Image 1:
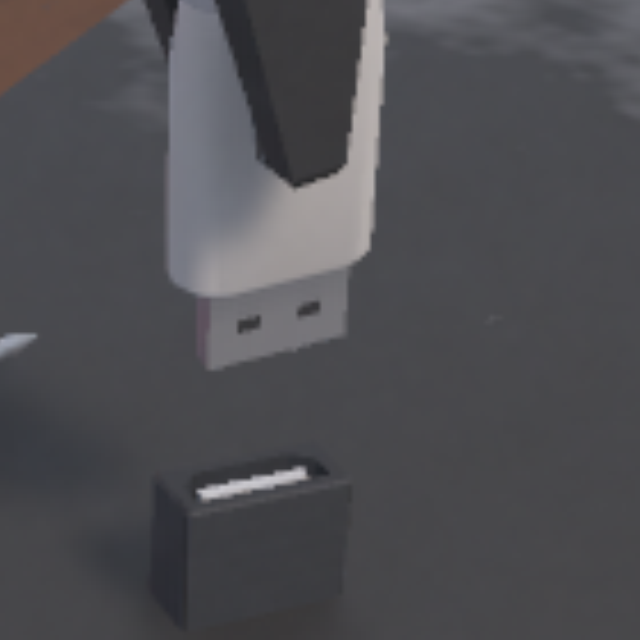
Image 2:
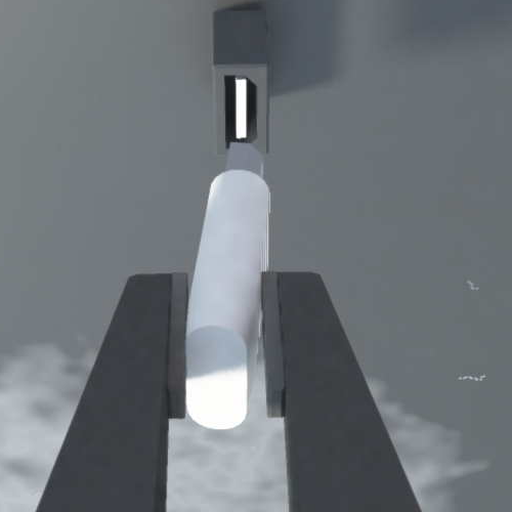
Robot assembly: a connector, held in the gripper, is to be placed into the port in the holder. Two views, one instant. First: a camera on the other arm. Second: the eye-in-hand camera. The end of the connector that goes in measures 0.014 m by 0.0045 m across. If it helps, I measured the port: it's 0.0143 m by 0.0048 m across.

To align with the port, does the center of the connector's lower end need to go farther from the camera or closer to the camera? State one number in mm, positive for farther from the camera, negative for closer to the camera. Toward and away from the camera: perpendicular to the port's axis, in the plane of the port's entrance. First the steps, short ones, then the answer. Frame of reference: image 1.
Image 1: tip at (266, 341), port at (253, 475)
Image 2: tip at (246, 182), port at (241, 112)
Let g be the gap along the axis, d the offset away from image 1's camera, and s the offset to the right in image 1
s ≈ 0.4 mm
In image 1 it looks 12.5 mm out along the axis: 0.86 g + 0.51 d = 12.5
In image 2 it looks 0.5 mm across the axis (right is positive): 0.87 d - 0.49 s = 0.5
Solving: g = 14.1 mm, d = 0.8 mm
Answer: -0.8

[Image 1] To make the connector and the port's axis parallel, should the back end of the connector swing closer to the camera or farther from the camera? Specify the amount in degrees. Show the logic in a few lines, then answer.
If it were straight, the connector would be seen about 63° from end-on
It's seen about 54° from end-on
Its back end leans 63 - 54 = 9° closer to the camera, so its tip points farther from the camera
Answer: 9° farther

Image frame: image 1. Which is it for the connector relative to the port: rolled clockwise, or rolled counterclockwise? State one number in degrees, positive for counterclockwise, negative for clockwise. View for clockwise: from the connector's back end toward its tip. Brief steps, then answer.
Across its tip, its midline runs from (197, 359) to (333, 323)
Matched to the port, that would run from (198, 359) to (333, 323)
So it's rolled about 0°
Answer: 0

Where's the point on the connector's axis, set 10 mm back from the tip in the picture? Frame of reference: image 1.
(270, 251)

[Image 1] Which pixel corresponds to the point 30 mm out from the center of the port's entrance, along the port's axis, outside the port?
(272, 185)

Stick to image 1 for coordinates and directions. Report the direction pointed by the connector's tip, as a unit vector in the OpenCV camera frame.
[-0.03, 0.75, 0.66]

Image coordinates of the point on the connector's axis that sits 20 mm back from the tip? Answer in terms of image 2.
(231, 281)

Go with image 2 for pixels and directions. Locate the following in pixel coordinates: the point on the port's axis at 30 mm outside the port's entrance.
(246, 264)

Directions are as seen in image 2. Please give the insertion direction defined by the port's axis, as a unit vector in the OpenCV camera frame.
[-0.01, -0.66, 0.75]

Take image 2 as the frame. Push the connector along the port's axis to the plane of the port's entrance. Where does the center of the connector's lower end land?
(244, 116)

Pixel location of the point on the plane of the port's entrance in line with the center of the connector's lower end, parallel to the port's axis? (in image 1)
(257, 471)
